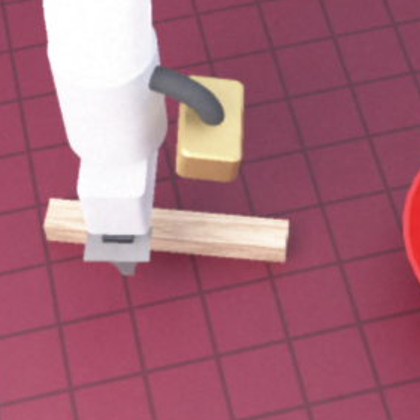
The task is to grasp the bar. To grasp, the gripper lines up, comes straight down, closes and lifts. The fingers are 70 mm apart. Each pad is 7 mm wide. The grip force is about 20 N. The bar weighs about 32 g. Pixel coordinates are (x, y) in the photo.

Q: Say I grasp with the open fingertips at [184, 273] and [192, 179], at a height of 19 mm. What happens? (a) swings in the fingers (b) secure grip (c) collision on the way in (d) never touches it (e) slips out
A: d
